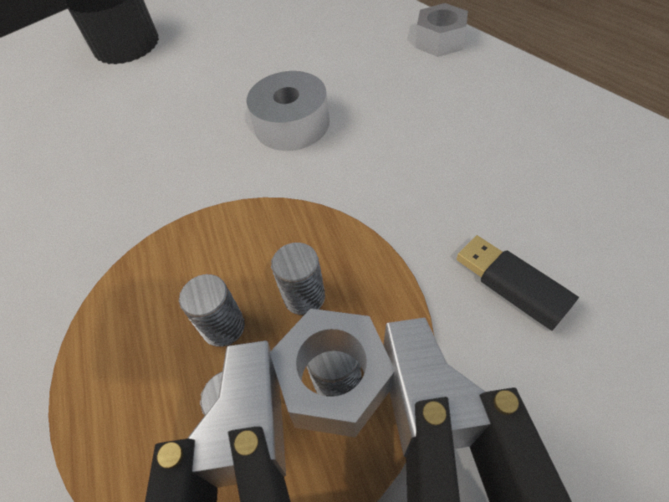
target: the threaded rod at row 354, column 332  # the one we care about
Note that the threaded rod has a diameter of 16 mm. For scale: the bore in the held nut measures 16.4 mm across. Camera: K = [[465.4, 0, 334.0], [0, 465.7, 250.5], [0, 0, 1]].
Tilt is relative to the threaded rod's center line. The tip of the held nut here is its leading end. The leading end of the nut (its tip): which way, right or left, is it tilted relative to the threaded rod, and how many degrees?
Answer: Left, 2.8°

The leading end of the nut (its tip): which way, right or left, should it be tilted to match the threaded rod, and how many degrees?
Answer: Right, 2.8°

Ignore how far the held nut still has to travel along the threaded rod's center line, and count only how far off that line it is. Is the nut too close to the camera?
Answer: Yes.

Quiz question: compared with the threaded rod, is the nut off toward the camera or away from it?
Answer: Toward it
